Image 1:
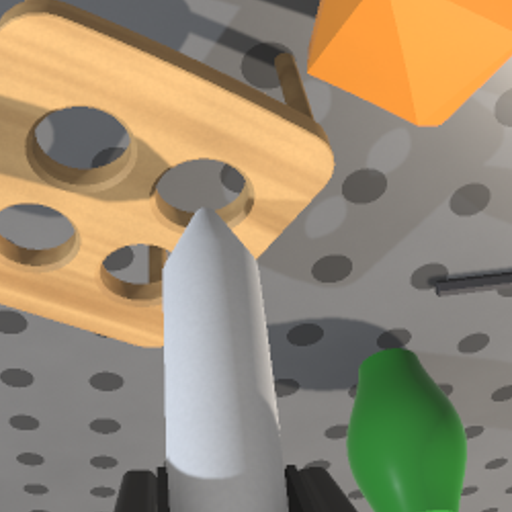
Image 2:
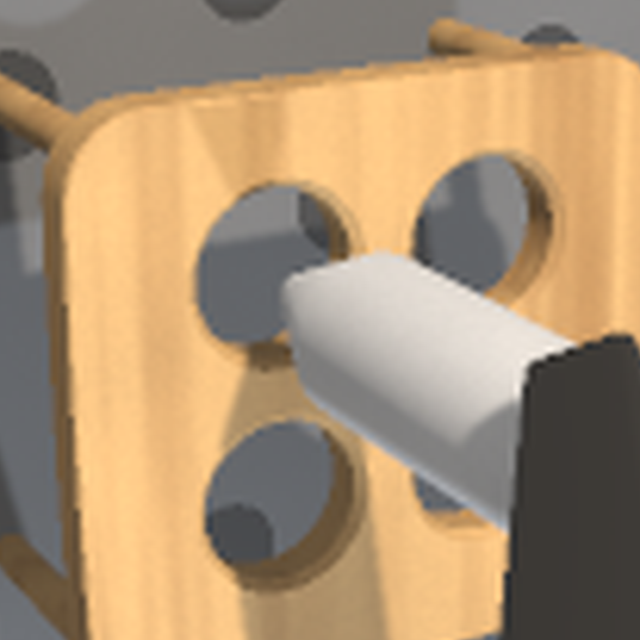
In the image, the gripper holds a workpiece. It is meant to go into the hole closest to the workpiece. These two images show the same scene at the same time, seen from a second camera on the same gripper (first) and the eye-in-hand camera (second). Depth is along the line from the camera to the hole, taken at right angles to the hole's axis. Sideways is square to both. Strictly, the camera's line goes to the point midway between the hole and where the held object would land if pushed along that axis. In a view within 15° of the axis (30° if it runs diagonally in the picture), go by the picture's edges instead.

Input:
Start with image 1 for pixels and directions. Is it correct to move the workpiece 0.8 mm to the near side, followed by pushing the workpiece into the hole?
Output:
Not yet. That move goes the wrong way. Shift the workpiece 0.8 mm to the far side. Then push it straight in.

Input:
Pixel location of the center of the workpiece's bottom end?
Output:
[205, 215]

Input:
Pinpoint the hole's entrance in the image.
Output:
[202, 199]

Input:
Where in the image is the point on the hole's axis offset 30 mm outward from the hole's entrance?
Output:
[211, 315]

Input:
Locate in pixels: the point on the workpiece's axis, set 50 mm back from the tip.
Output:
[223, 446]

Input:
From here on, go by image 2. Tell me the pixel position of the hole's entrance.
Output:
[280, 276]

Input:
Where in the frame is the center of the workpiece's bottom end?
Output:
[297, 293]

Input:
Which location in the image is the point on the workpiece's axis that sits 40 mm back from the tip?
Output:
[510, 419]

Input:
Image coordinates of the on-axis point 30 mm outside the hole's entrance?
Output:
[427, 361]

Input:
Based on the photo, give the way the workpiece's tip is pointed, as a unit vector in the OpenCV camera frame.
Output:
[-0.62, -0.20, 0.76]

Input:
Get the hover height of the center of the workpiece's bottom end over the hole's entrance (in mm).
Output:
5.7 mm

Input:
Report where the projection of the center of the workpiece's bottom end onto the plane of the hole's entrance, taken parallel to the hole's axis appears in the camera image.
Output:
[272, 278]

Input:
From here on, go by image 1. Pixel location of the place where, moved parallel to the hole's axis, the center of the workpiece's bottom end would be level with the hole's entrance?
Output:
[203, 196]

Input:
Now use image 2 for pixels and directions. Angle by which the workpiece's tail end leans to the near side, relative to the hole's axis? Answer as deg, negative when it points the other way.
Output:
0
